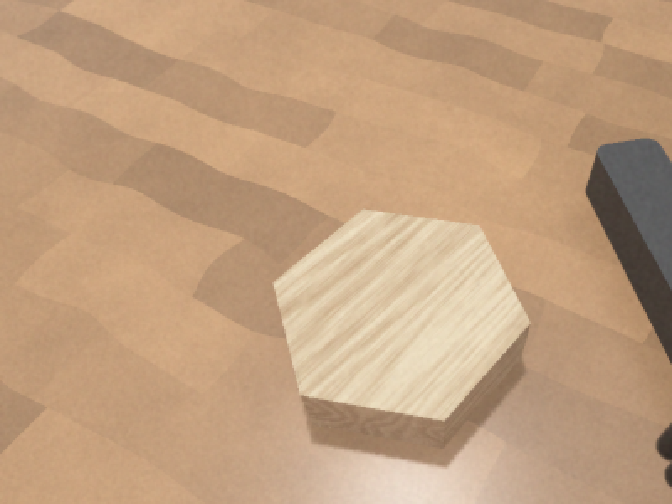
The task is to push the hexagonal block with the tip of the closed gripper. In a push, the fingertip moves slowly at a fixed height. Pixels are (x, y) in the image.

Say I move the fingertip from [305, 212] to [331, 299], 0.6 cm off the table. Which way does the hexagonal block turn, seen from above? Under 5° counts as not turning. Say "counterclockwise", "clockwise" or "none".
counterclockwise
